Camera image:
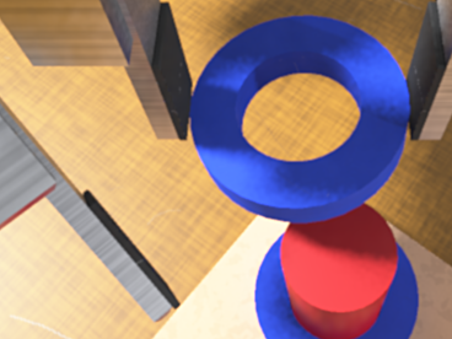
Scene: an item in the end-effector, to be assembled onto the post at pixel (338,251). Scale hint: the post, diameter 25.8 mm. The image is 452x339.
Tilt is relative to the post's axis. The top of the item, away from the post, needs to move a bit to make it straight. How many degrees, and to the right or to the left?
3° to the right
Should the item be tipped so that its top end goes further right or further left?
right
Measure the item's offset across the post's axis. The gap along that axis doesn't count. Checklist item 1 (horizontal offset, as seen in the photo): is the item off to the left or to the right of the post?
Left
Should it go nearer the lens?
Yes
